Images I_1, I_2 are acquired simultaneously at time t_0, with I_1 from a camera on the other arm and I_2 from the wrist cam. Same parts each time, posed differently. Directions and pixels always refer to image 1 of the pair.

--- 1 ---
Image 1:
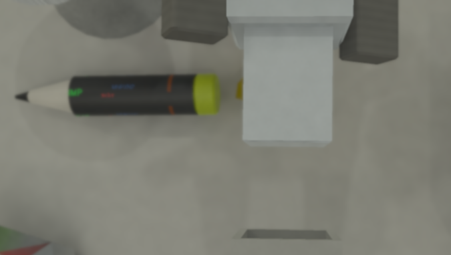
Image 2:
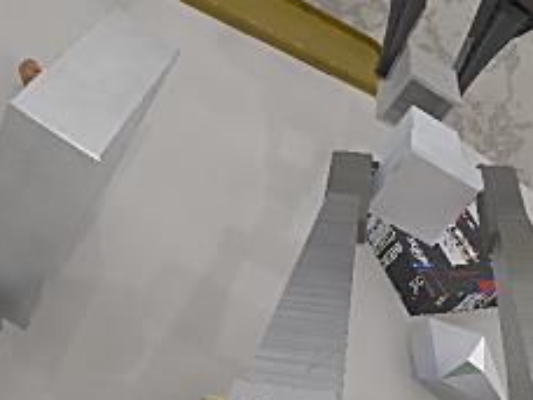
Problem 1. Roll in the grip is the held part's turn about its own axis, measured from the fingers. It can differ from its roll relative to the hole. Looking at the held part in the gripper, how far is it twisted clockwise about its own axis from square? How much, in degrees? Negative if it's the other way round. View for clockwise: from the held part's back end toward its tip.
28
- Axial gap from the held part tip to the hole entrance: 18.2 mm

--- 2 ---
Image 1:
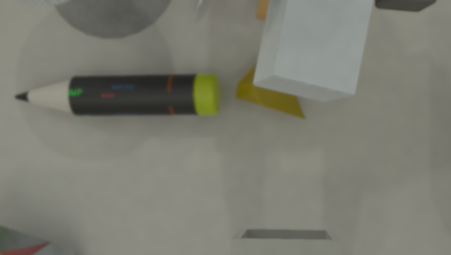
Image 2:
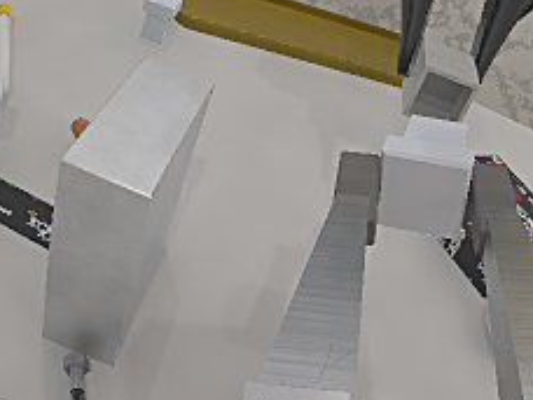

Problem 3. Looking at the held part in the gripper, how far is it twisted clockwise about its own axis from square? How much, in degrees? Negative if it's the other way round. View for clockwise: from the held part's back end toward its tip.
0
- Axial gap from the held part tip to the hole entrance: 29.4 mm

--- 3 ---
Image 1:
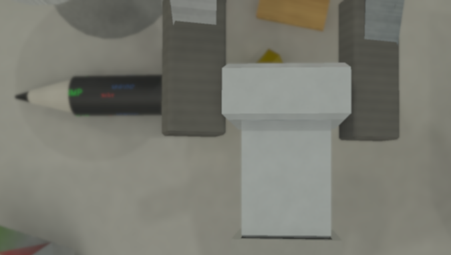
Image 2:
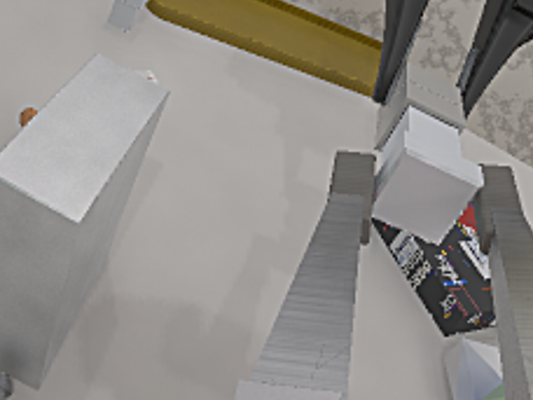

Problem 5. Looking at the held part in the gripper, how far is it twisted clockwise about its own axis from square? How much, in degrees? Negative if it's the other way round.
22
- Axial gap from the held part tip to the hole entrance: 0.2 mm
